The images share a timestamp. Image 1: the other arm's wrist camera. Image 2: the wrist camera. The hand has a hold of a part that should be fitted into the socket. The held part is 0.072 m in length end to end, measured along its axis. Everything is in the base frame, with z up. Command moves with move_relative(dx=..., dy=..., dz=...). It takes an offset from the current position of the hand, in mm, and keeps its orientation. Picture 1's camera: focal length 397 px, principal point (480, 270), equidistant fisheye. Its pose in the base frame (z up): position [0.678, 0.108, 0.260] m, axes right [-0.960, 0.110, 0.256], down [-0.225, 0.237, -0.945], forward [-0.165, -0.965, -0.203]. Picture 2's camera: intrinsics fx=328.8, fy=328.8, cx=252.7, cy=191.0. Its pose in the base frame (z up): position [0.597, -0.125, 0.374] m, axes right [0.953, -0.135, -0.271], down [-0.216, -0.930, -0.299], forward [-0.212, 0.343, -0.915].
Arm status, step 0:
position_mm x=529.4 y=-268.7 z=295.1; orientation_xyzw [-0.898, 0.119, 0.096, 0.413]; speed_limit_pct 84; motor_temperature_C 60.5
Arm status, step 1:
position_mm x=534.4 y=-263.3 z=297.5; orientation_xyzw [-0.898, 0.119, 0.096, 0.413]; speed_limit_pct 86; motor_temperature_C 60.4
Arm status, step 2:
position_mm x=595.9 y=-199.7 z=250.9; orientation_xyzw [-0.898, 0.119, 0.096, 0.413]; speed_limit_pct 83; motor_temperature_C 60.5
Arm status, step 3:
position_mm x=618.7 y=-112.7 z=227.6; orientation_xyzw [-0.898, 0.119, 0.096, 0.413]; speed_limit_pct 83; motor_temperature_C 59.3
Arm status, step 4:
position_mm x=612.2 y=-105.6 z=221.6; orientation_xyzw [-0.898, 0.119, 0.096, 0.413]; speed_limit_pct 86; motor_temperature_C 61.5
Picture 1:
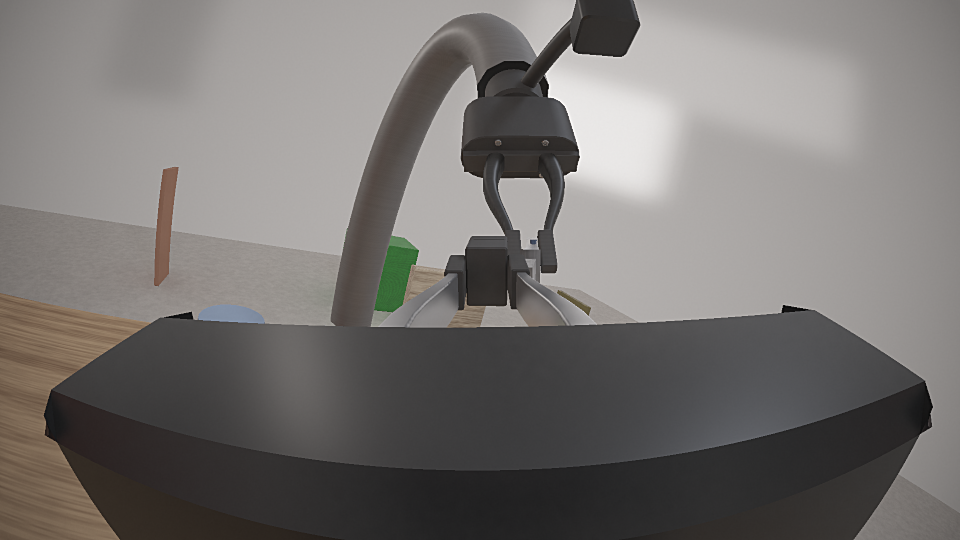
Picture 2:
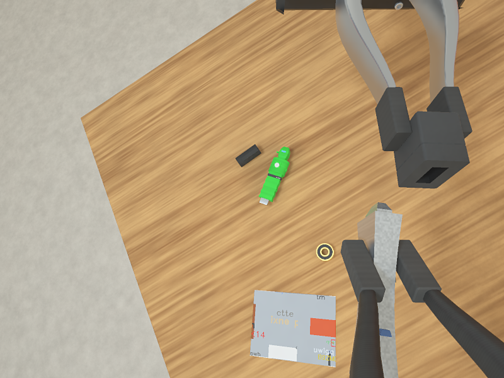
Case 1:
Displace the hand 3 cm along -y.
move_relative(dx=0.0, dy=-30.0, dz=0.0)
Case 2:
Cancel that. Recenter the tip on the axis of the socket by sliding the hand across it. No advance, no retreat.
move_relative(dx=22.1, dy=-3.3, dz=3.5)
